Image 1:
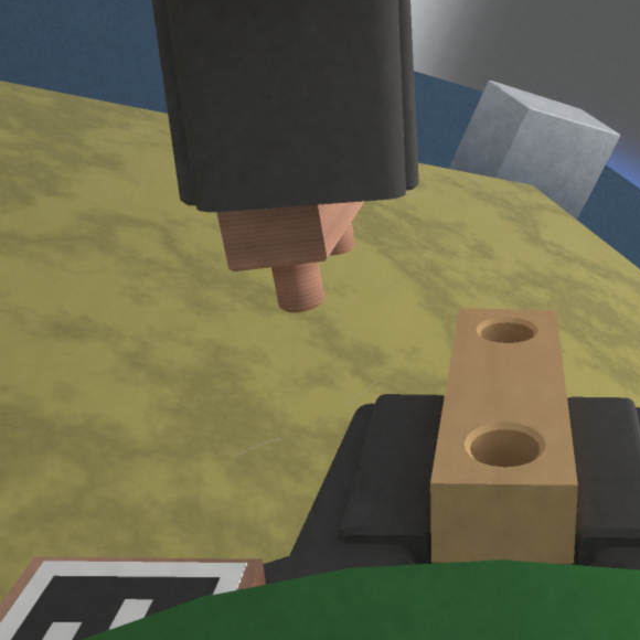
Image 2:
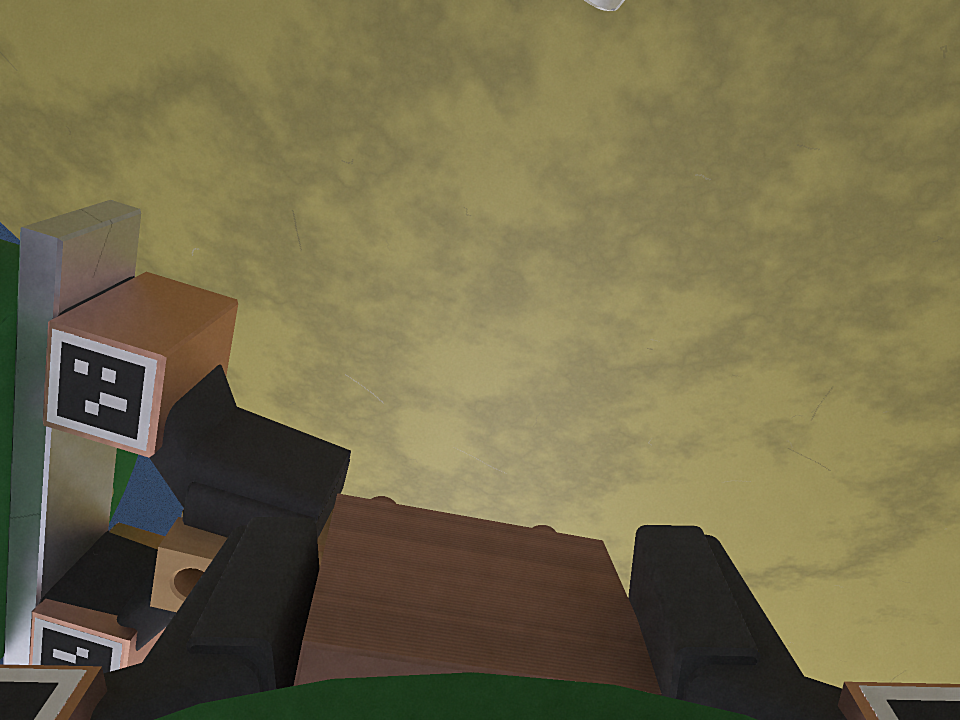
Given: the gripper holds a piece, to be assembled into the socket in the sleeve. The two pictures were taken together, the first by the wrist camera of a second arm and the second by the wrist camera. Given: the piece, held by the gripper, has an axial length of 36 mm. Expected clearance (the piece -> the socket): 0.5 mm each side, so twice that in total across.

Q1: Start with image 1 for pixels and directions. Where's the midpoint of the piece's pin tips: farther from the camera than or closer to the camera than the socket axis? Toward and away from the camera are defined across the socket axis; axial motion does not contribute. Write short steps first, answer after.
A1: Image 1: leading end at (322, 276), socket at (506, 378)
Image 2: leading end at (462, 524), socket at (268, 603)
Let g be the gap along the axis, d the offset away from image 1's camera, and s the offset to the right in image 1
s ≈ -20.1 mm
In image 1 it looks 12.5 mm out along the axis: 0.88 g + 0.47 d + 0.06 s = 12.5
In image 2 it looks 21.2 mm across the axis (right is positive): 0.96 d + 0.26 s = 21.2
Solving: g = 0.9 mm, d = 27.5 mm
Answer: farther
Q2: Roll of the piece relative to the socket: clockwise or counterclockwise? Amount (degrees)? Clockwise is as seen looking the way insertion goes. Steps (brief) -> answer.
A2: Across its leading end, its midline runs from (303, 278) to (341, 273)
Matched to the socket, that would run from (303, 278) to (341, 274)
So it's rolled about 2° counterclockwise
Answer: 2 deg counterclockwise
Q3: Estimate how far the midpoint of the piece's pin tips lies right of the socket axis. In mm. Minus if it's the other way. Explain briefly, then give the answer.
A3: Leading end at (322, 276), socket at (506, 378)
Gap along the axis ≈ 1.1 mm
Pushed straight in, it lands at (322, 284)
Its miss has a component of 178.6 px left
Scale that way ≈ 8.9 px/mm
Offset = 178.6 / 8.9 = 20.1 mm
Answer: -20.1
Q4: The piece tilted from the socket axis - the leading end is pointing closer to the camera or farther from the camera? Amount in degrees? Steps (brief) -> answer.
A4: Leading end at (322, 276)
10 mm back along its center line: (308, 199)
If it were straight, that would be at (317, 200)
The difference has a component of 1.8 px farther from the camera
At about 2.32 px/mm, that's 1.8 / 2.32 = 0.8 mm
Its rear end leans asin(0.8 / 10) = 5° that way, so its leading end points closer to the camera
Answer: 5 deg closer
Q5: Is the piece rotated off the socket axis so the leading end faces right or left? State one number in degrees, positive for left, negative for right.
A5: -7
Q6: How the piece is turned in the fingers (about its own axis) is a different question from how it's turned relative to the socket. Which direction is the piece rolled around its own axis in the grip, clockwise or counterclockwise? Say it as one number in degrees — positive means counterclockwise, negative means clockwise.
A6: -12
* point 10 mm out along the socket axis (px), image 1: (508, 285)
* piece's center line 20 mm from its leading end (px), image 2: (470, 610)
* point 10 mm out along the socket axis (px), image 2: (248, 653)
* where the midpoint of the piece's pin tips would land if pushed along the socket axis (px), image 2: (462, 519)
